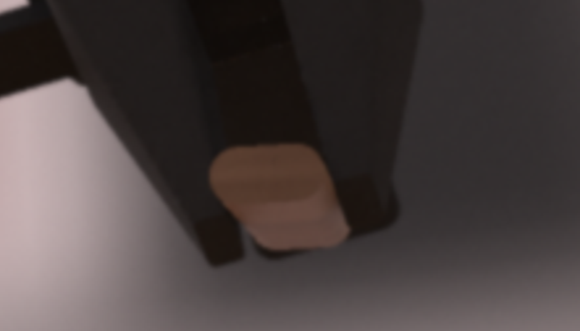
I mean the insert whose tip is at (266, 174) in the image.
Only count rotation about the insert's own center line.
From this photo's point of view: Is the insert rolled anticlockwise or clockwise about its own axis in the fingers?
clockwise
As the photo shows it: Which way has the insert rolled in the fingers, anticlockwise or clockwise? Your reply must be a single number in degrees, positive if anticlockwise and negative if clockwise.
-13
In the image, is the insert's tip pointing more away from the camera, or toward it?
toward
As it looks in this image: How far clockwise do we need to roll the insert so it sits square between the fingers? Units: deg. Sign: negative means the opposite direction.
-13
